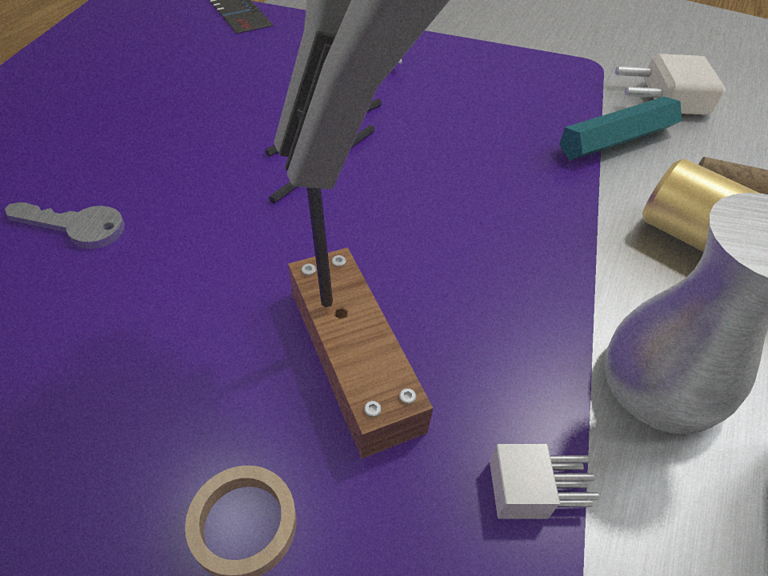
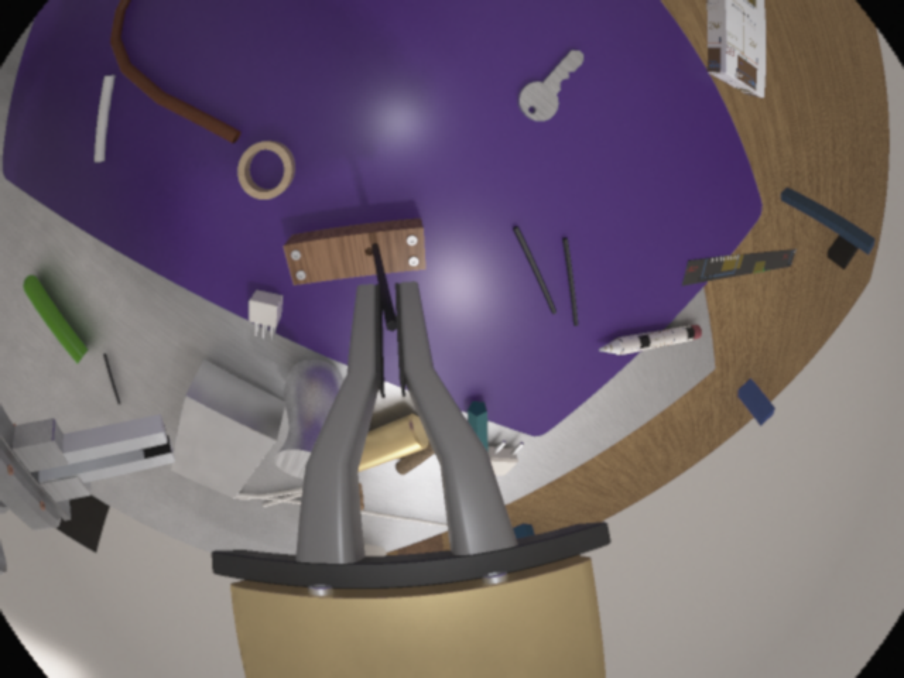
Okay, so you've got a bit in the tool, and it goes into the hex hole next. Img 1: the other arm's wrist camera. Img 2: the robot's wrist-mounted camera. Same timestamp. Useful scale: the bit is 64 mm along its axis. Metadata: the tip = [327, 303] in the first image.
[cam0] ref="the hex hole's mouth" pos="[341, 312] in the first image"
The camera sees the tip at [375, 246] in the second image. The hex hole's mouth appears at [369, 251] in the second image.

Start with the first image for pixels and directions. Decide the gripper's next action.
Tilt the bit's rear end 2.8 deg right and 6.6 deg closer to the camera, pivoting on its tip. Twist it 2.5 deg counterclockwise, as seen from its rear end. Move the bit 4 mm right and 2 mm closer to the camera. Then guide it straight in.
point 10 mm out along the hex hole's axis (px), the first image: [340, 292]
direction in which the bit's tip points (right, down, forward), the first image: [0.01, 0.72, 0.69]
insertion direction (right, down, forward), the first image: [-0.04, 0.64, 0.77]
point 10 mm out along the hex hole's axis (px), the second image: [367, 260]
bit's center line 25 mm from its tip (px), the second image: [379, 268]
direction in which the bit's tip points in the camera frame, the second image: [-0.27, -0.59, 0.76]
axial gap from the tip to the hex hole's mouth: 2 mm
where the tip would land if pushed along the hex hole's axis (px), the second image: [375, 244]
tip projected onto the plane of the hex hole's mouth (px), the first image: [327, 308]
